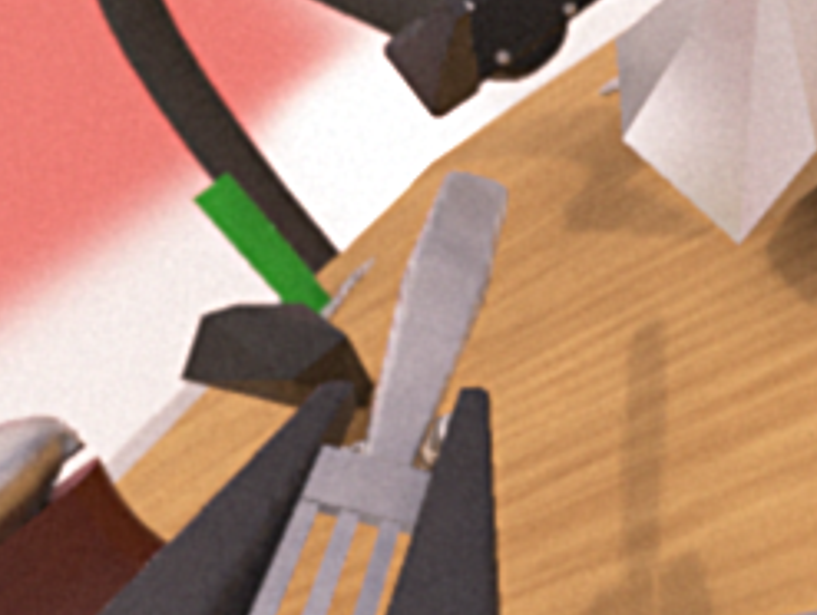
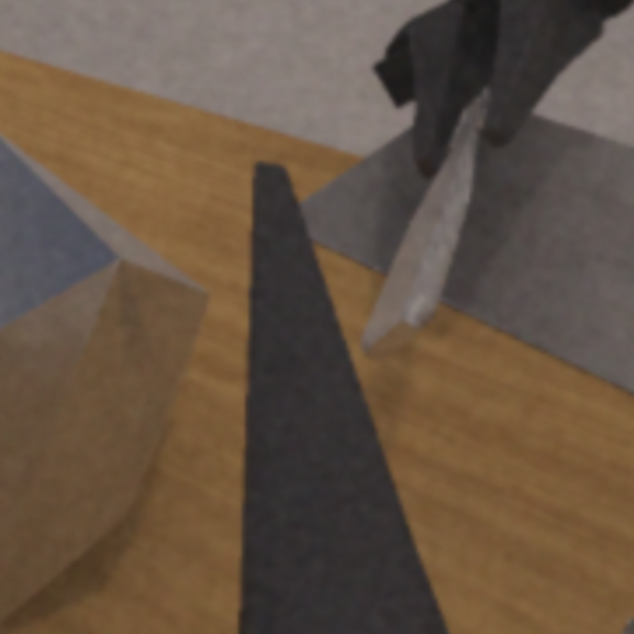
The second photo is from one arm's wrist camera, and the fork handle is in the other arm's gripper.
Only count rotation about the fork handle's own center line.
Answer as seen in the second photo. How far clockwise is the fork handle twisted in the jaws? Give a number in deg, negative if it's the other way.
-17

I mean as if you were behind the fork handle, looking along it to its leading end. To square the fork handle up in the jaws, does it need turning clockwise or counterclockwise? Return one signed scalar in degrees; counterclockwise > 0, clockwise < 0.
17
